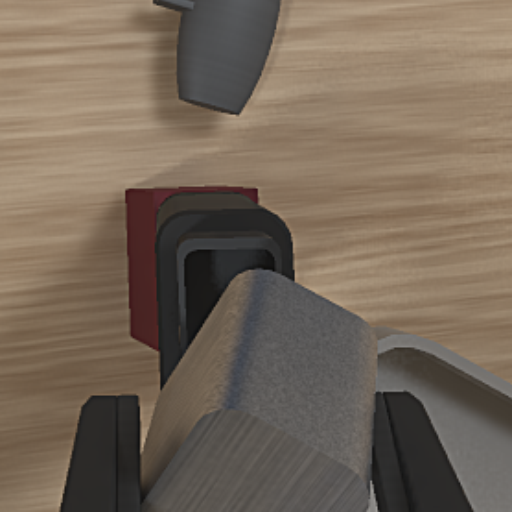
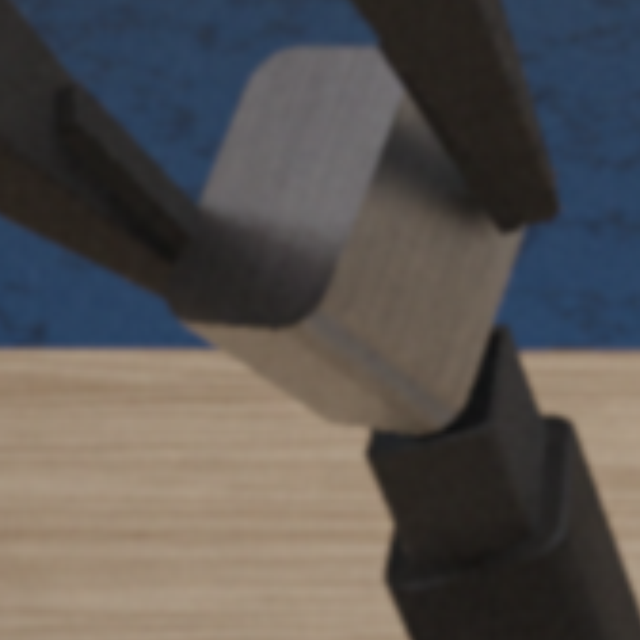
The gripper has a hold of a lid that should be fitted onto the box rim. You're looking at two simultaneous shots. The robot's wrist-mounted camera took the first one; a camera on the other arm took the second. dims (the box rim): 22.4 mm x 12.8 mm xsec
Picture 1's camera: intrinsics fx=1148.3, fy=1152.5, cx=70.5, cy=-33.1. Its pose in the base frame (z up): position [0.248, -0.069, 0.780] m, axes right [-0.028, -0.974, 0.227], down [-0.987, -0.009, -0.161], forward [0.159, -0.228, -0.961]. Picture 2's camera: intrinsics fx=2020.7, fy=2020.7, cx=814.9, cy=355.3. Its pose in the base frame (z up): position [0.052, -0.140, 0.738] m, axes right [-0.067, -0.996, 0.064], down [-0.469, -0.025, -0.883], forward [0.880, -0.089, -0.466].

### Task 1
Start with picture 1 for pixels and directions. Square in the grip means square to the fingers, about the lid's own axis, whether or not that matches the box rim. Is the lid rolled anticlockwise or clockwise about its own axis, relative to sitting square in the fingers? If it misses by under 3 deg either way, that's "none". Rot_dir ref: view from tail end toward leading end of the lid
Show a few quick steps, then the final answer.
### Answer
Across its leading end, its midline runs from (194, 337) to (332, 412)
Square in the fingers, that would run from (187, 364) to (341, 385)
So it's rolled about 27° clockwise
Final answer: Clockwise
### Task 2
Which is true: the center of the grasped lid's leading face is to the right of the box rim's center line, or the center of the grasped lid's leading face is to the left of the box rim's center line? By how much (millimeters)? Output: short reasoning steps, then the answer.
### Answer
Leading end at (262, 374), box rim at (232, 331)
Gap along the axis ≈ 10.9 mm
Pushed straight on, it lands at (255, 357)
Its miss has a component of 22.2 px to the right
Scale that way ≈ 8.23 px/mm
Offset = 22.2 / 8.23 = 2.7 mm
Final answer: Right, 2.7 mm
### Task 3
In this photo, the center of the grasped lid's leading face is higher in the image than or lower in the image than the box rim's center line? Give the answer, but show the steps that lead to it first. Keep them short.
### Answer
Leading end at (262, 374), box rim at (232, 331)
Gap along the axis ≈ 10.9 mm
Pushed straight on, it lands at (255, 357)
Its miss has a component of 25.2 px toward the bottom of the picture
Scale that way ≈ 8.51 px/mm
Offset = 25.2 / 8.51 = 3.0 mm
Final answer: Lower
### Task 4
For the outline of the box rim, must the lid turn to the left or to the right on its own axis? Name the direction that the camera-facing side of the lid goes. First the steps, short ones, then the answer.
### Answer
Across its leading end, its midline runs from (194, 337) to (332, 412)
Matched to the box rim, that would run from (187, 367) to (341, 381)
So it's rolled about 30° to the right
Final answer: Left
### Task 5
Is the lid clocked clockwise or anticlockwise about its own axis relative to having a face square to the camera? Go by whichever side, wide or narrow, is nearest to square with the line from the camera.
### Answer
Clockwise
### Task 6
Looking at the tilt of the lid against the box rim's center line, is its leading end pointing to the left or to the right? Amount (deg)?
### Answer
Right, 12 deg
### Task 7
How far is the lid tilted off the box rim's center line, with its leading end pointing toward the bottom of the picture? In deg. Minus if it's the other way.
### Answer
-30
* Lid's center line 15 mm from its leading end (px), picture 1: (244, 476)
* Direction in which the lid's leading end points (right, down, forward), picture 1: [0.27, -0.37, 0.89]
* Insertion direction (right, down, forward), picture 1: [0.08, 0.16, 0.98]
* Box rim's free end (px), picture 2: (439, 388)
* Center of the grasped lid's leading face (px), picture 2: (424, 298)
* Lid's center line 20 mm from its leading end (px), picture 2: (297, 192)
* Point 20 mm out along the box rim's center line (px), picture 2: (368, 205)
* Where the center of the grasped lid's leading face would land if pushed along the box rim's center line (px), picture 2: (462, 396)
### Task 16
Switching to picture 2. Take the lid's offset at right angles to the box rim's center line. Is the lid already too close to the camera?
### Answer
Yes
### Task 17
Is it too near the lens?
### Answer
Yes
